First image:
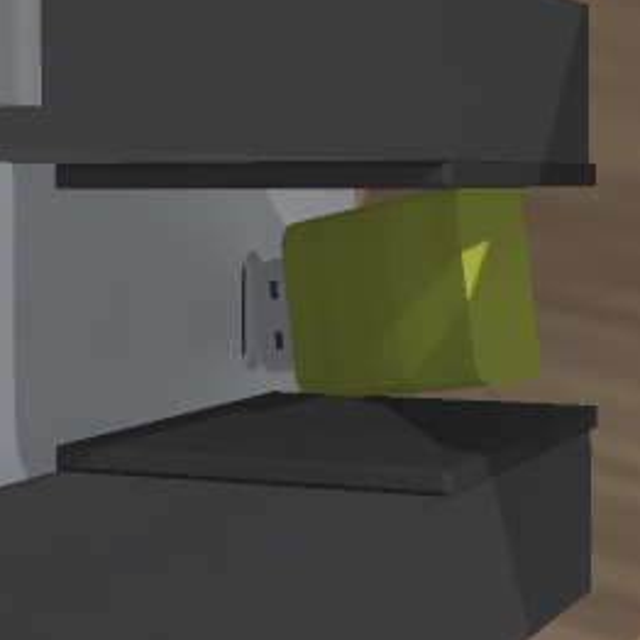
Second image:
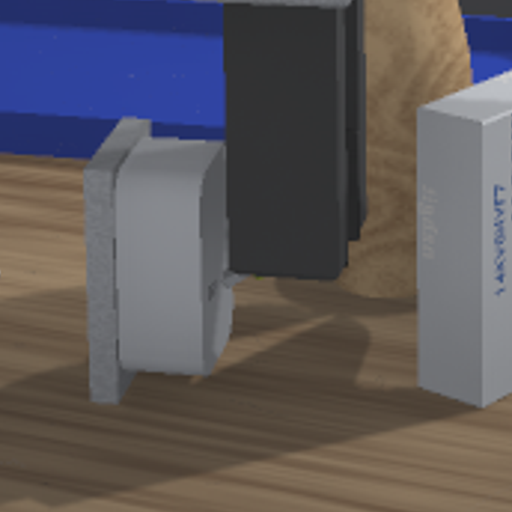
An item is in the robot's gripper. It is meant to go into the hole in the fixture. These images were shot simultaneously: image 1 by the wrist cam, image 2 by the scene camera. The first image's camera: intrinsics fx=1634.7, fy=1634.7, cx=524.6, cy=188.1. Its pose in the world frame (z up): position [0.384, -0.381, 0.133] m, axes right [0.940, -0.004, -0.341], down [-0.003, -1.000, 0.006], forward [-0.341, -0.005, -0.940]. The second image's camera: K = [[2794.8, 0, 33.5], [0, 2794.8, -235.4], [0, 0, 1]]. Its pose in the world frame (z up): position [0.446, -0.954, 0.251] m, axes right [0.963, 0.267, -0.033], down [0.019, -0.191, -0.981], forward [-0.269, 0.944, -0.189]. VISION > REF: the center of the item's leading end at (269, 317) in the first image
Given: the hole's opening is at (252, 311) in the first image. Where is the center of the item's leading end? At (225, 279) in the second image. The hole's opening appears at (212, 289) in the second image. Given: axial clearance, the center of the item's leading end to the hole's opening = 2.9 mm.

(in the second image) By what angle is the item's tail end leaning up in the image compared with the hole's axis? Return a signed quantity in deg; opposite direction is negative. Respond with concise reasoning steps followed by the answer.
Tip at (225, 279)
10 mm back along its center line: (264, 256)
If it were straight, that would be at (270, 282)
The difference has a component of 25.1 px up in the image
At about 4.69 px/mm, that's 25.1 / 4.69 = 5.4 mm
Its tail end leans asin(5.4 / 10) = 33° that way, so its tip points down in the image
=> 33

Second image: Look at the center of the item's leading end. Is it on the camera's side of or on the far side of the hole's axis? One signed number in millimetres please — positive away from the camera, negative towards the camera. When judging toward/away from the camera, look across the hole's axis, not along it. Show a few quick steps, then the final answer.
The second image: tip at (225, 279), hole at (212, 289)
The first image: tip at (269, 317), hole at (252, 311)
Let g be the gap along the axis, d the offset away from the second image's camera, and s the offset downward in the second image
s ≈ -2.4 mm
In the second image it looks 2.6 mm out along the axis: 0.98 g + 0.2 d = 2.6
In the first image it looks 0.4 mm across the axis (down is positive): -0.96 d + 0.29 s = 0.4
Solving: g = 2.9 mm, d = -1.1 mm
=> -1.1

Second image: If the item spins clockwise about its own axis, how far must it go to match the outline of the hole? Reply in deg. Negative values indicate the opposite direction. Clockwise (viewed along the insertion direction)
0
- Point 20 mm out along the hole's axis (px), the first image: (497, 317)
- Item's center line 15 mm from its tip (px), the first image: (378, 300)
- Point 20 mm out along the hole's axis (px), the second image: (303, 296)
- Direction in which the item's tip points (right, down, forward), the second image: [-0.83, 0.52, 0.20]
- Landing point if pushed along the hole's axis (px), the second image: (212, 278)
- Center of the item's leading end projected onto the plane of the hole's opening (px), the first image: (234, 316)
